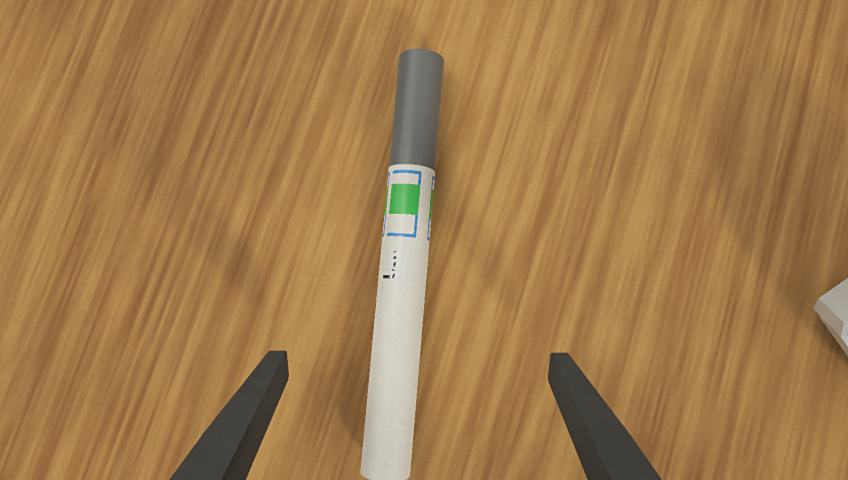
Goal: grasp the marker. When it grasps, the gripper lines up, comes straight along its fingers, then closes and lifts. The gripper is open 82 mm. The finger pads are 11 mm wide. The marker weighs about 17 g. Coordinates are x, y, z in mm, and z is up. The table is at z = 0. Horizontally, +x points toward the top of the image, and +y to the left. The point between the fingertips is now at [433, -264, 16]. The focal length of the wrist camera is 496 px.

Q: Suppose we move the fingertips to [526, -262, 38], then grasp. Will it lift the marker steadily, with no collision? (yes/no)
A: no

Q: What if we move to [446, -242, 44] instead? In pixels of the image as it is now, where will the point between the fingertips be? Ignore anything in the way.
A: [336, 328]

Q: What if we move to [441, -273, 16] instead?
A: [448, 338]

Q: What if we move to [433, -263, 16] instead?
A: [416, 364]

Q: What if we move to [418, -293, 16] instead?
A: [514, 412]

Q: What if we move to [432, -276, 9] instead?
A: [456, 361]
